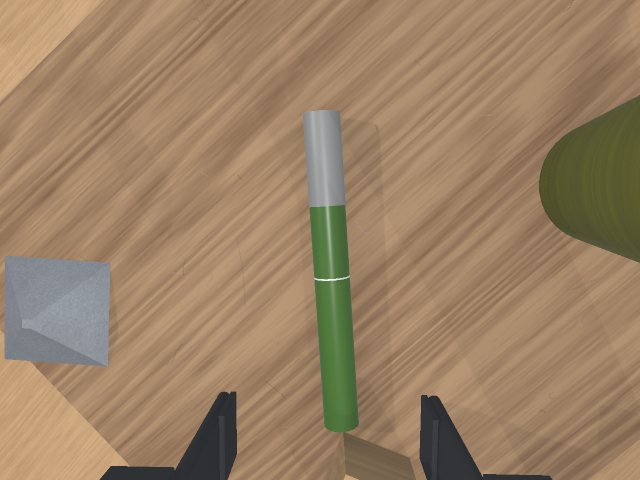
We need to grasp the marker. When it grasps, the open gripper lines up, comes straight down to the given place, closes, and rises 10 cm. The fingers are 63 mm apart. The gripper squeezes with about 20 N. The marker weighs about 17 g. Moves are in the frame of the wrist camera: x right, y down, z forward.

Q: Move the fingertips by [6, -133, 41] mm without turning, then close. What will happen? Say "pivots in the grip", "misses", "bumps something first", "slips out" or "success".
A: misses

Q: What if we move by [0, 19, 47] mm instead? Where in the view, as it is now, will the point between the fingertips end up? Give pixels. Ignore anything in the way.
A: [326, 424]

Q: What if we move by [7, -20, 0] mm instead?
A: [348, 367]

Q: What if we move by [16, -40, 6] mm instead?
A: [373, 304]

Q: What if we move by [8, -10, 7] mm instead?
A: [348, 389]

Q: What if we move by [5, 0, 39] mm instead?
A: [337, 387]

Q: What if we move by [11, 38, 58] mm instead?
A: [349, 455]
